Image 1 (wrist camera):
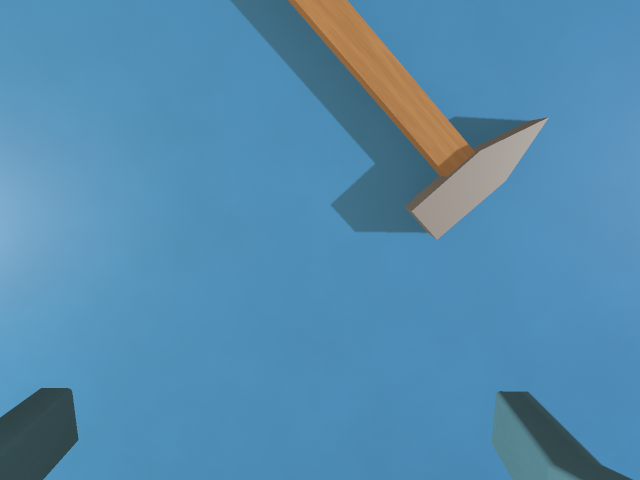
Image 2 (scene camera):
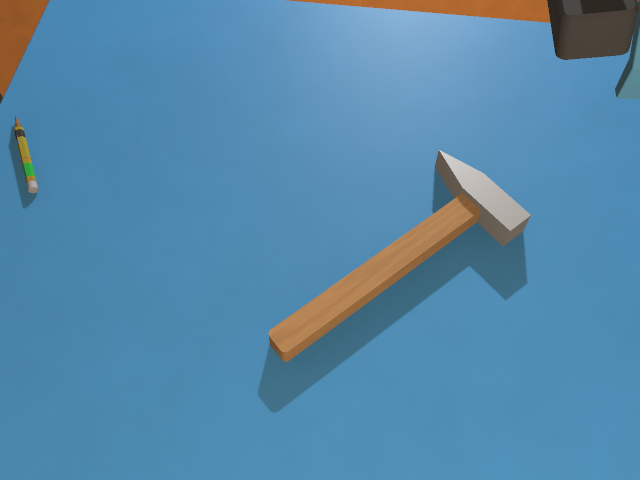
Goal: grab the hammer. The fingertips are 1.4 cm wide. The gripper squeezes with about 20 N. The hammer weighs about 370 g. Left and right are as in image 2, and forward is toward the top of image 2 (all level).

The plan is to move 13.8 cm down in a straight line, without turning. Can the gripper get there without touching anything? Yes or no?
Yes
